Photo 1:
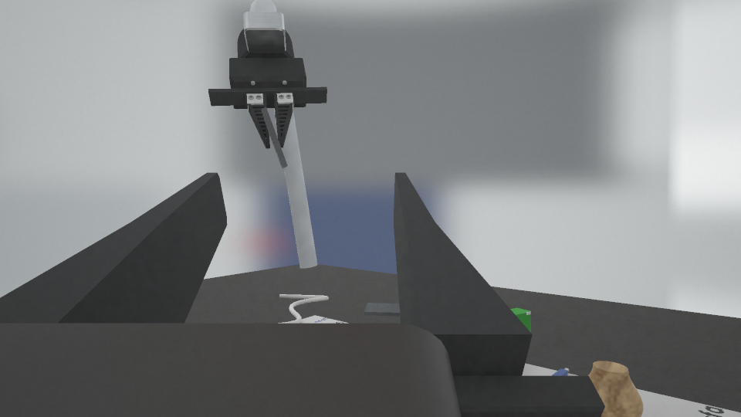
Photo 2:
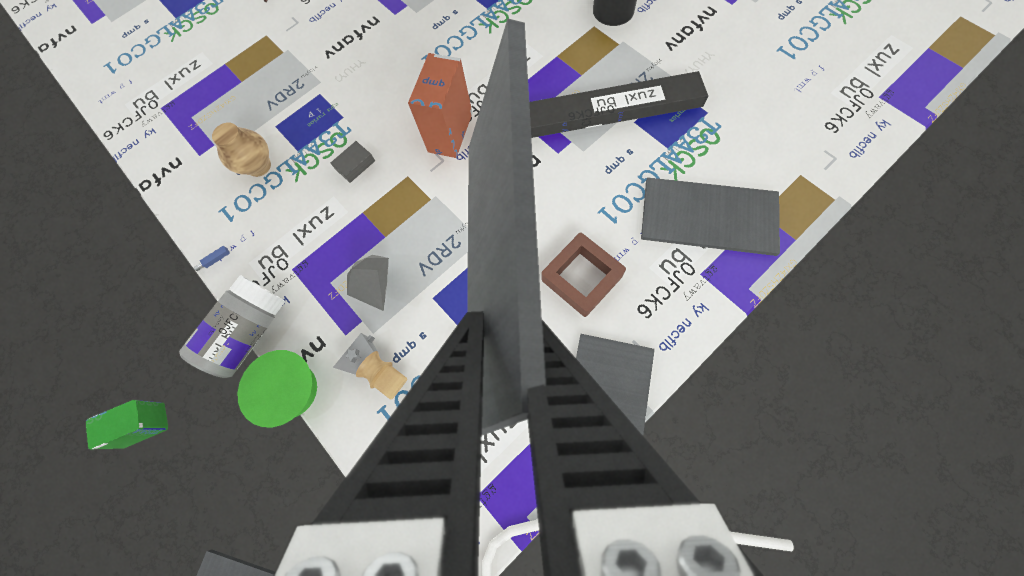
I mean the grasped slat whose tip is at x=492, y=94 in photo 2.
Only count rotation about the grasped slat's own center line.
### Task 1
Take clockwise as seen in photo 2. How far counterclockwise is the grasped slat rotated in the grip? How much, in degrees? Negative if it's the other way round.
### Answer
-16
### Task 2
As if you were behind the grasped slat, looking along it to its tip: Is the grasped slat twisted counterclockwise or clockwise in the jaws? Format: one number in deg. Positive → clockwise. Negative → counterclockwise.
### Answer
16
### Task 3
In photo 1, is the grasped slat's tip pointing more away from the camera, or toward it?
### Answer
toward
